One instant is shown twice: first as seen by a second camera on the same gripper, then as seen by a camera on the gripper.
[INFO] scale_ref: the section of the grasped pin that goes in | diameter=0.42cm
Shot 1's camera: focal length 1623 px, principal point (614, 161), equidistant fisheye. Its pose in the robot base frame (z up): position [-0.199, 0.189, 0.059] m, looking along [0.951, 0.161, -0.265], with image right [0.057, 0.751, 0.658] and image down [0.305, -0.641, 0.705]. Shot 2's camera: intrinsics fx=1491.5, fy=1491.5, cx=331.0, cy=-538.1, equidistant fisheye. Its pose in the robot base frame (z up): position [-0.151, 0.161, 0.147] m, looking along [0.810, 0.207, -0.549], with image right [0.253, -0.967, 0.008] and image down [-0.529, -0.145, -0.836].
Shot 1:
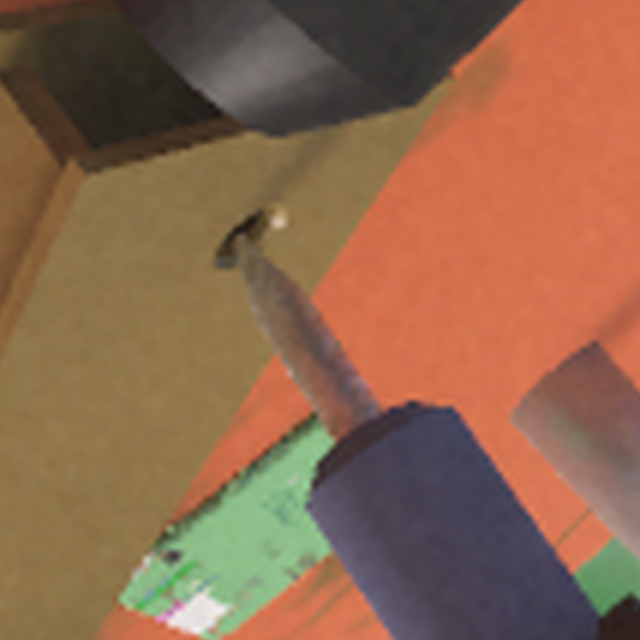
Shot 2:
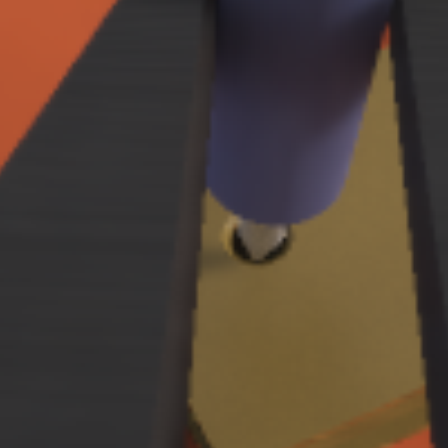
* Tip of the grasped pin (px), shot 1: (235, 236)
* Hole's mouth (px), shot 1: (250, 238)
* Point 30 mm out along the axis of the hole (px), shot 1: (513, 551)
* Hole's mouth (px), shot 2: (257, 235)
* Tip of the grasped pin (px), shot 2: (256, 258)
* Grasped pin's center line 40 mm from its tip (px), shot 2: (297, 30)
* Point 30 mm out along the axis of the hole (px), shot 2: (246, 70)
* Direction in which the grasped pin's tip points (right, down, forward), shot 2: [-0.11, 0.83, 0.55]
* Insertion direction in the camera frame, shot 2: [-0.01, 0.84, 0.55]
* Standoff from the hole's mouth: 0.0002 m
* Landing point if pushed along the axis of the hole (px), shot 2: (256, 259)
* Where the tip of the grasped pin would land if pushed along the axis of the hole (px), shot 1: (234, 234)
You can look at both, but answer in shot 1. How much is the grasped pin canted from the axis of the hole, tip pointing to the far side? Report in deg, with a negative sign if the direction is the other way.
-2
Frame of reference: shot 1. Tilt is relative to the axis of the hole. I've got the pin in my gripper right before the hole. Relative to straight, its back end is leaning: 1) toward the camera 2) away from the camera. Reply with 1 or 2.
2
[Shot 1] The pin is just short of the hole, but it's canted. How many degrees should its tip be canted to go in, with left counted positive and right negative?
+6°
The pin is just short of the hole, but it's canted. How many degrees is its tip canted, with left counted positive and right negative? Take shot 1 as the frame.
-6°
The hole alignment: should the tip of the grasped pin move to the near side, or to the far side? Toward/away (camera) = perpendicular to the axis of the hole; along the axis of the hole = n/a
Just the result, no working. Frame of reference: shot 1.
Far side
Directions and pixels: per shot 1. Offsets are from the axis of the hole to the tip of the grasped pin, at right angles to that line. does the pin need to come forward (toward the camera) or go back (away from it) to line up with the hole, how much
back, 2.5 mm
